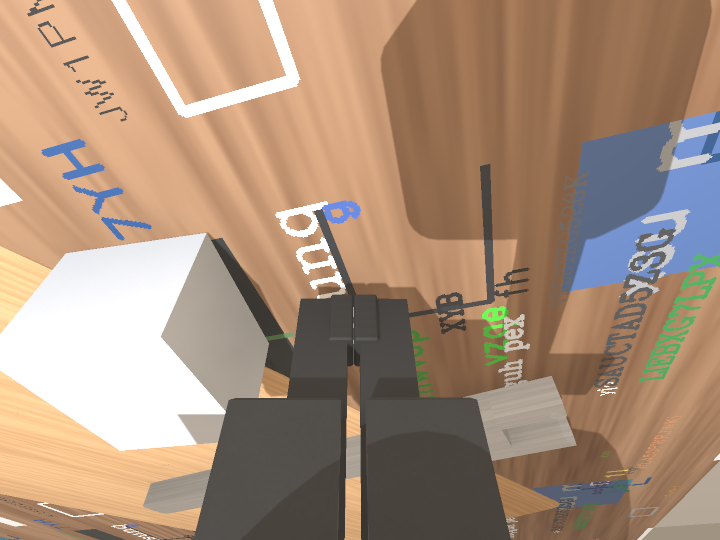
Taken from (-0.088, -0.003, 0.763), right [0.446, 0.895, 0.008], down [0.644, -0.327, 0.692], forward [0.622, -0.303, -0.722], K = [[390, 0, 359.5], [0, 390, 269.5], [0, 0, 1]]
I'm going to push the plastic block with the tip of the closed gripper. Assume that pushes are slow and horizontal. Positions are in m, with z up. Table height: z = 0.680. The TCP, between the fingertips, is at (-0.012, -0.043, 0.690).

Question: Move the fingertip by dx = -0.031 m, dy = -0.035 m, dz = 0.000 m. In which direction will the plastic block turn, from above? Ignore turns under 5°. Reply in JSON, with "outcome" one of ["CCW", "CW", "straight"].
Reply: {"outcome": "CCW"}

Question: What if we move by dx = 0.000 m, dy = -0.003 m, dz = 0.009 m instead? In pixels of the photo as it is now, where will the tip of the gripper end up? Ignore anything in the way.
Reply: (344, 336)

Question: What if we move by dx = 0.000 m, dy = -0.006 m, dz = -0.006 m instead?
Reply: (336, 299)
